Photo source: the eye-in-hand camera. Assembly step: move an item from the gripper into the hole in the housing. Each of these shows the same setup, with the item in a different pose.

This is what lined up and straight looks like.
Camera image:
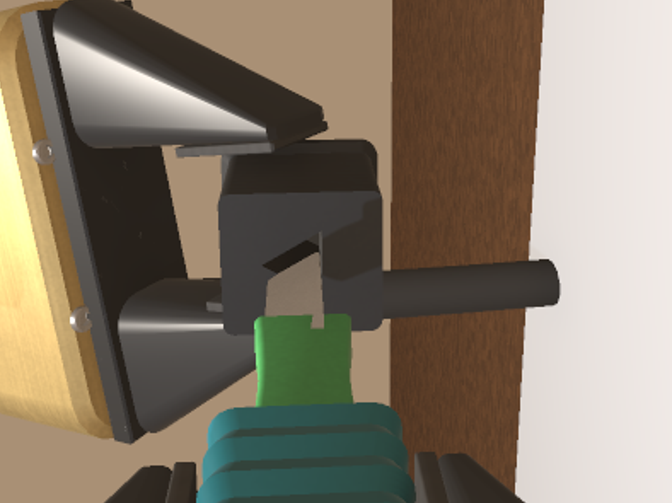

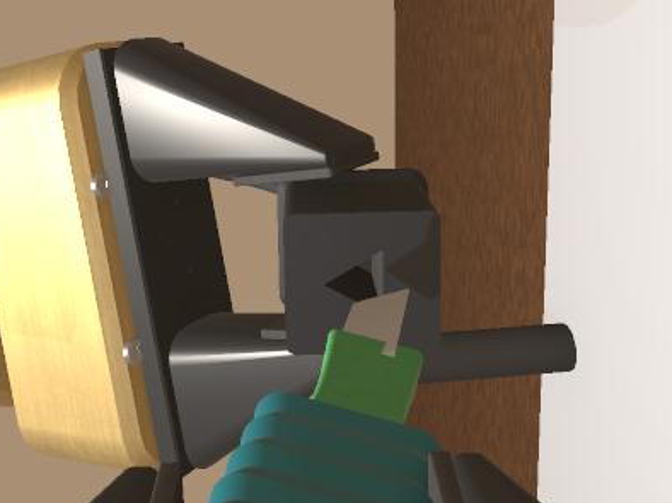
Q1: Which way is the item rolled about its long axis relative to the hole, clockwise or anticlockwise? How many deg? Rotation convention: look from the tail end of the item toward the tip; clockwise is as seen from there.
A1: Clockwise, 12°

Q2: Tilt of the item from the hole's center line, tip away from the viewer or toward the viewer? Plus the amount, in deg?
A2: Away, 3°

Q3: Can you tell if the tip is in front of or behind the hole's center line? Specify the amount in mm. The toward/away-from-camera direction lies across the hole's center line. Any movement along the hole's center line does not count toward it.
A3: Behind, 1.5 mm

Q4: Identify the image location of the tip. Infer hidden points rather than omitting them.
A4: (388, 307)

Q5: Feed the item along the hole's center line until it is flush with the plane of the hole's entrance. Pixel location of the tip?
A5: (382, 288)

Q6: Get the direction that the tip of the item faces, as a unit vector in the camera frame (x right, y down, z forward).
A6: [0.17, -0.13, 0.98]

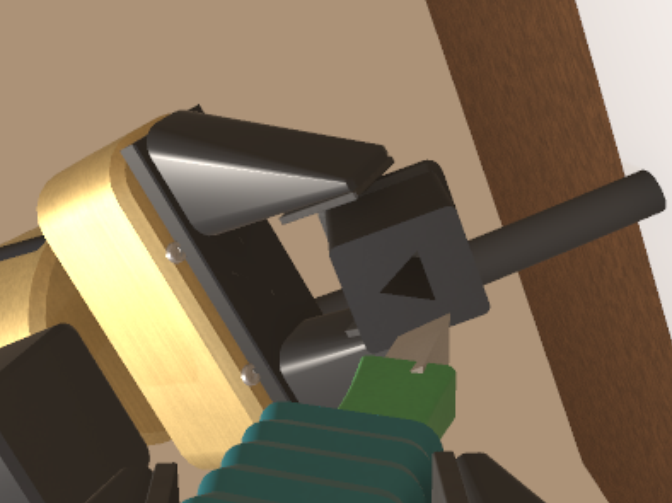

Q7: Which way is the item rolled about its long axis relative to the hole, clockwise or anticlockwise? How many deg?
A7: Clockwise, 20°

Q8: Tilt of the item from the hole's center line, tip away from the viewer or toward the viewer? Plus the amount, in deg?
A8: Away, 16°

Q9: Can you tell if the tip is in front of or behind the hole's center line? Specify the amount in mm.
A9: In front, 5.6 mm

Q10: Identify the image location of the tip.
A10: (434, 336)

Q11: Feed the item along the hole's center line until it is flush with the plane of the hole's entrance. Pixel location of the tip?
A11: (406, 253)

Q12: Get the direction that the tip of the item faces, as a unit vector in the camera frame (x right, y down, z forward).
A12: [0.29, -0.06, 0.95]
